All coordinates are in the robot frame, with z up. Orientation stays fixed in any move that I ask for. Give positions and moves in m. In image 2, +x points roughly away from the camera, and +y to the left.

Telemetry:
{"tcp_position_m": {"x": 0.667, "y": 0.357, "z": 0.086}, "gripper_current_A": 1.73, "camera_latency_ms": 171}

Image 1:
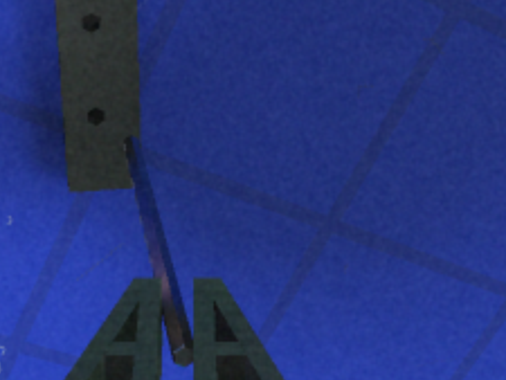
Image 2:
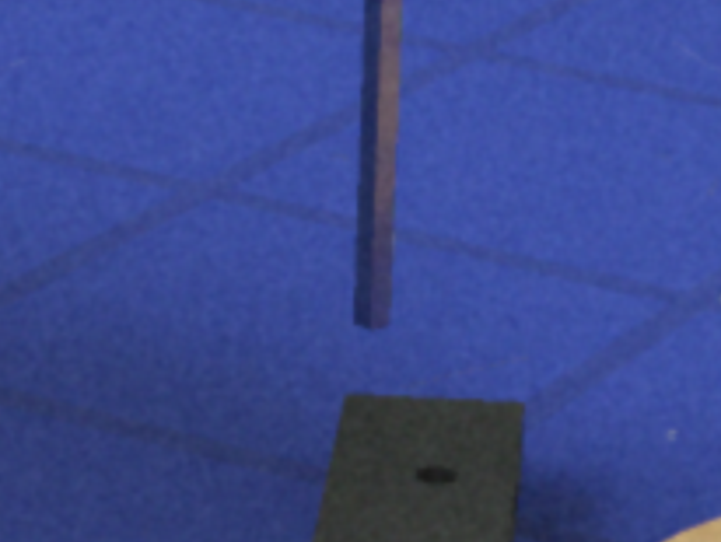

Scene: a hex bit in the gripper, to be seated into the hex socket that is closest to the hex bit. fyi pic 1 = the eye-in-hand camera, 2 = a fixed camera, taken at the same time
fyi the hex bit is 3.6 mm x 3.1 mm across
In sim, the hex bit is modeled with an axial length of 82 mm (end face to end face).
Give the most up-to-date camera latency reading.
171 ms
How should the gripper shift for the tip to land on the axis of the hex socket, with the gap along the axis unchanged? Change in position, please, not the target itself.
{"x": 0.000, "y": -0.006, "z": 0.000}
